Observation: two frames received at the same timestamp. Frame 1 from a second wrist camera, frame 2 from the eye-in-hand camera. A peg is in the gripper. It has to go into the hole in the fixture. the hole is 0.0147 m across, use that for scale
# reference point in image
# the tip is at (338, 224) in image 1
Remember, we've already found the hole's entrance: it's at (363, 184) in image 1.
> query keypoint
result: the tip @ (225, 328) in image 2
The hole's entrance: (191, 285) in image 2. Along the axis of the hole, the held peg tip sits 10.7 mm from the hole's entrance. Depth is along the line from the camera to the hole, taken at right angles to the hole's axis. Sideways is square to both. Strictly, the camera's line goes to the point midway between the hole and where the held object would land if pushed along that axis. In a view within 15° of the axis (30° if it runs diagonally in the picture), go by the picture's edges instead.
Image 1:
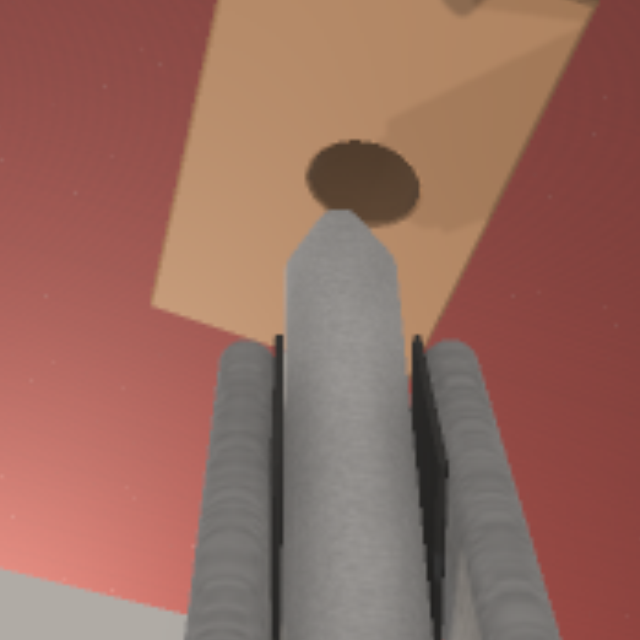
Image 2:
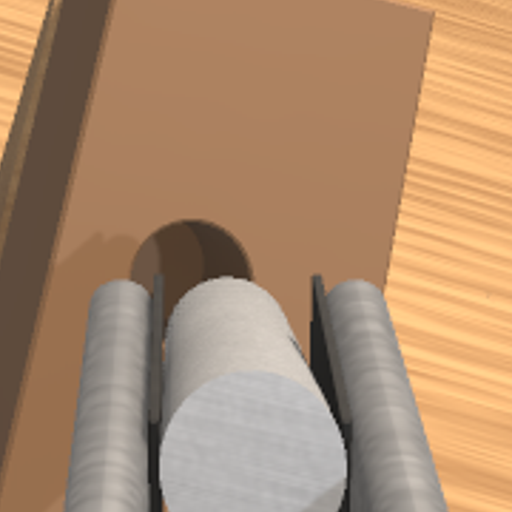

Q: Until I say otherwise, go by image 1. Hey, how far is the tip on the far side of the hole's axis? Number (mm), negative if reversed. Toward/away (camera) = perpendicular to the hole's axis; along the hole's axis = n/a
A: -3.1
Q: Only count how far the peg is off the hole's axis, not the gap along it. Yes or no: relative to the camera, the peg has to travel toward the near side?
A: No
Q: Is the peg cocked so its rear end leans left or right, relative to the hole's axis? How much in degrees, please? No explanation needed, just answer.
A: 13° right
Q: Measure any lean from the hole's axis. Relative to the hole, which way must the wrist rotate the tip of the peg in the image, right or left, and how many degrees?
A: Right, 13 degrees
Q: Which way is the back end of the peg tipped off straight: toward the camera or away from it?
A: The back end is tipped toward the camera.
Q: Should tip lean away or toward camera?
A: toward
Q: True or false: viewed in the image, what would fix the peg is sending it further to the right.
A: True
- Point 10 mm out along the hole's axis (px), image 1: (349, 241)
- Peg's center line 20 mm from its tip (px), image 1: (344, 359)
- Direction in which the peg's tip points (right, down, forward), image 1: [0.00, -0.58, 0.82]
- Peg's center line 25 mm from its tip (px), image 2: (235, 378)
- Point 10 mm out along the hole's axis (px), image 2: (212, 296)
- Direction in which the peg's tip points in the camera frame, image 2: [0.00, 0.13, 0.99]
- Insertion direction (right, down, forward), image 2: [-0.22, 0.15, 0.96]
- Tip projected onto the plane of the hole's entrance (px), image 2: (201, 314)
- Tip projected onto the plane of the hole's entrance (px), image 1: (355, 164)
